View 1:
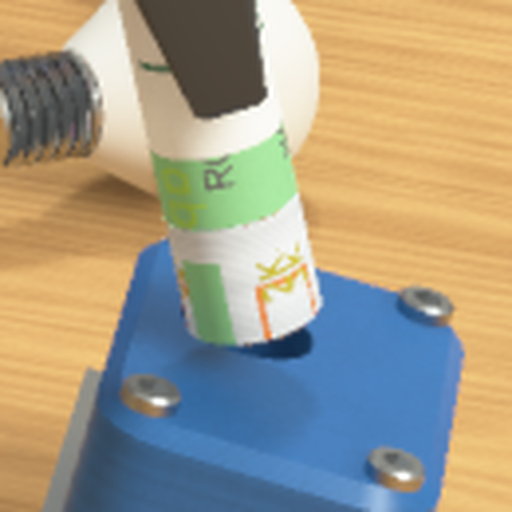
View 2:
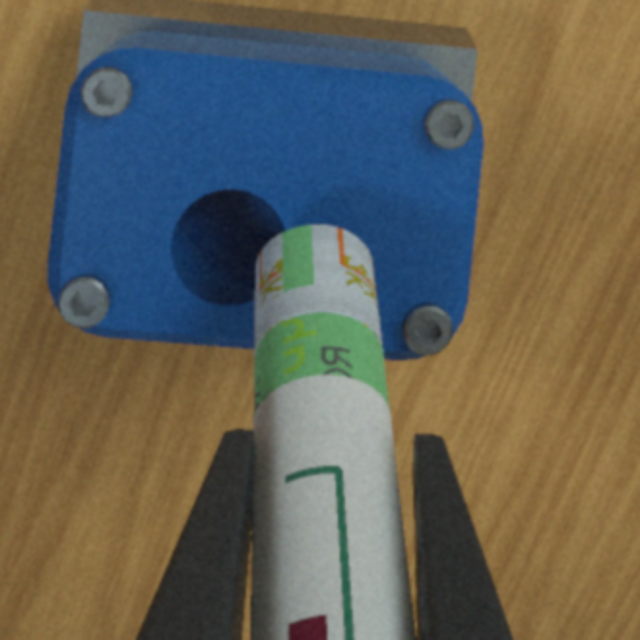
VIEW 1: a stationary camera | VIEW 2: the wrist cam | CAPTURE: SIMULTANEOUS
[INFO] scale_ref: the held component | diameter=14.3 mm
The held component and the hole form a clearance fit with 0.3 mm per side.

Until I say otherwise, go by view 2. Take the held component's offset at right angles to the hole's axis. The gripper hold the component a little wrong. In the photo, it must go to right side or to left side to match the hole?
Left side
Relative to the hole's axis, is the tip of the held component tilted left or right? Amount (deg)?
Right, 0.6°
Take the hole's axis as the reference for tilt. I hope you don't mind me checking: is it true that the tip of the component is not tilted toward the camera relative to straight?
No
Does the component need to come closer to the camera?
Yes.
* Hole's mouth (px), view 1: [247, 326]
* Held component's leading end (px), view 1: [255, 317]
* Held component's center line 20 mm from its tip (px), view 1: [218, 144]
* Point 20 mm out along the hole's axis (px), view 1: [297, 160]
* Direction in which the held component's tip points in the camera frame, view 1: [0.20, 0.93, 0.29]
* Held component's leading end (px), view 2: [314, 267]
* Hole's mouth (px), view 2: [229, 247]
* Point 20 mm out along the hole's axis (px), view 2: [223, 306]
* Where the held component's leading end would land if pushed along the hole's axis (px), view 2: [312, 251]
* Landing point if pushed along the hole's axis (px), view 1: [240, 365]
